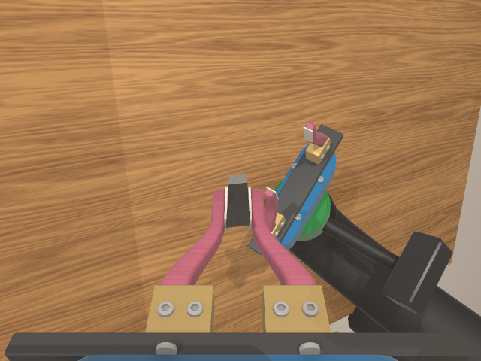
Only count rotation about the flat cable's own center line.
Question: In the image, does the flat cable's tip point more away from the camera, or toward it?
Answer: Away
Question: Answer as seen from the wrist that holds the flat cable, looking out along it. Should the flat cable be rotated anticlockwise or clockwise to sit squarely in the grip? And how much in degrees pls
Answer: 7° clockwise
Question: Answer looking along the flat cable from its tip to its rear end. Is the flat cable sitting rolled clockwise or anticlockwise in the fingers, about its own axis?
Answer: Clockwise
